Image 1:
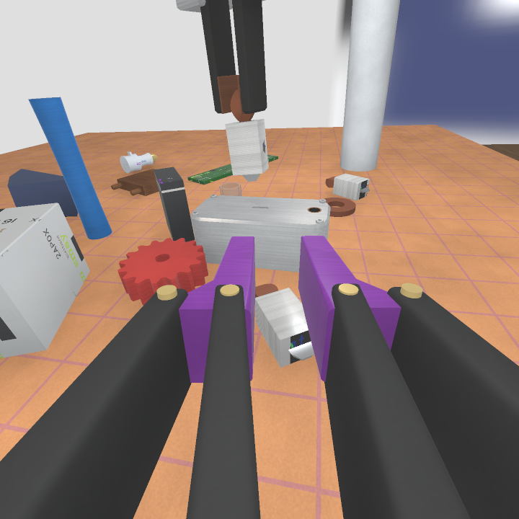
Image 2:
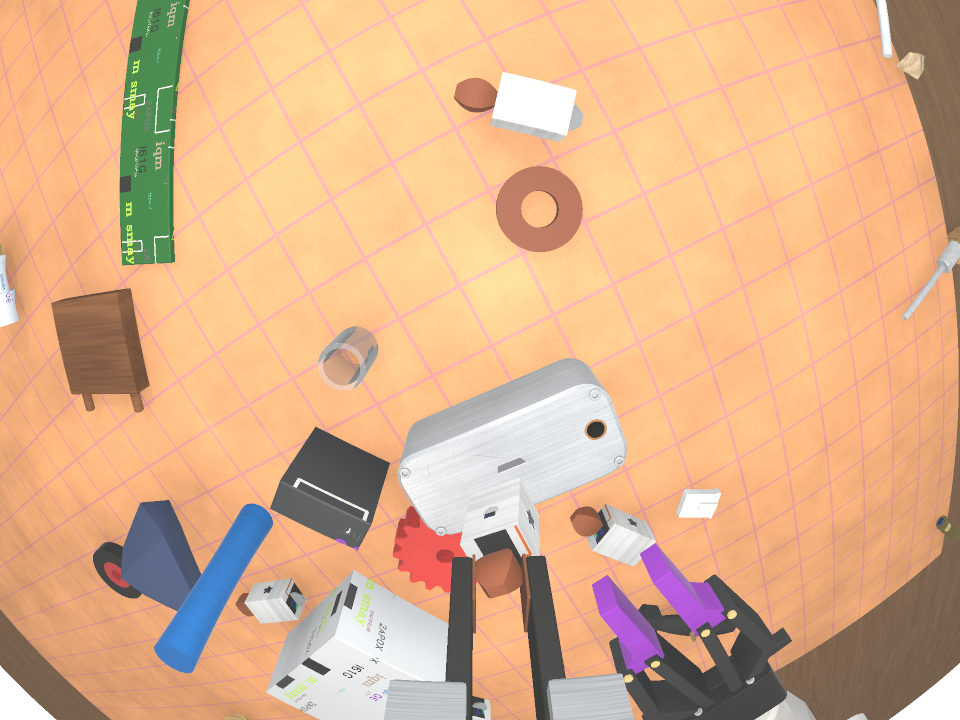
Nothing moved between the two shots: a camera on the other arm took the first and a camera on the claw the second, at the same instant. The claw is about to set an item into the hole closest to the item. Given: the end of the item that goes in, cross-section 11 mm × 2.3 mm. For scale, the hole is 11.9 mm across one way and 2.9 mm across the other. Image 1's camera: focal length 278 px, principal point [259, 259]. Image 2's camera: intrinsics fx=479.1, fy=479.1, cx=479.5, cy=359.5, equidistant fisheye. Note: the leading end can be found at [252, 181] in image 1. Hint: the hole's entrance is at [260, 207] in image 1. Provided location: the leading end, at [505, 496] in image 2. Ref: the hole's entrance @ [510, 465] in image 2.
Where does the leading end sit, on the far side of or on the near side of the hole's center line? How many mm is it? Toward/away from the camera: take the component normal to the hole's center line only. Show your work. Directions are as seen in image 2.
Image 2: leading end at [505, 496], hole at [510, 465]
Image 1: leading end at [252, 181], hole at [260, 207]
Let g be the gap along the axis, d the offset away from image 2's camera, and s the offset to the right in image 2
s ≈ -3.3 mm
In image 2 it looks 10.9 mm out along the axis: 0.51 g + 0.86 d + 0.01 s = 10.9
In image 1 it looks 16.3 mm out along the axis: 0.92 g - 0.32 d - 0.2 s = 16.3
Solving: g = 17.8 mm, d = 2.2 mm
Final answer: 2.2 mm to the far side

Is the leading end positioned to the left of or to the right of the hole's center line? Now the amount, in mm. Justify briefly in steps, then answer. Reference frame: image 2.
Leading end at [505, 496], hole at [510, 465]
Gap along the axis ≈ 17.7 mm
Pushed straight in, it lands at [502, 471]
Its miss has a component of 8.5 px left
Scale that way ≈ 2.57 px/mm
Offset = 8.5 / 2.57 = 3.3 mm
Final answer: 3.3 mm left

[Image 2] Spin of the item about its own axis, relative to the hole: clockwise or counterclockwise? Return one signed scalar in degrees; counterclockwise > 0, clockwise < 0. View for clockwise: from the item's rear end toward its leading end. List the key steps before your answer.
Across its leading end, its midline runs from [499, 498] to [511, 494]
Matched to the hole, that would run from [499, 498] to [512, 494]
So it's rolled about 1° counterclockwise
Final answer: 1

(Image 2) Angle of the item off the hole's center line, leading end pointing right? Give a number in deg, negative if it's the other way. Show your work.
Leading end at [505, 496]
30 mm back along its center line: [501, 548]
If it were straight, that would be at [511, 550]
The difference has a component of 10.1 px left
At about 3.29 px/mm, that's 10.1 / 3.29 = 3.1 mm
Its rear end leans asin(3.1 / 30) = 6° that way, so its leading end points right
Final answer: 6

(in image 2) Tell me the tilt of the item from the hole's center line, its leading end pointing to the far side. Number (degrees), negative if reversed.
3

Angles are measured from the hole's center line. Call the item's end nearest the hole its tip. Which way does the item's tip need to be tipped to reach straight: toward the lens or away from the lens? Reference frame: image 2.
Toward the lens, by 3°.
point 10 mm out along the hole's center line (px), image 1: [259, 192]
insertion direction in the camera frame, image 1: [0.05, 0.84, 0.55]
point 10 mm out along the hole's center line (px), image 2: [512, 478]
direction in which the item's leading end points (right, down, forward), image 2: [0.09, -0.27, 0.96]
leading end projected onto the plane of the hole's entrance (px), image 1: [254, 207]
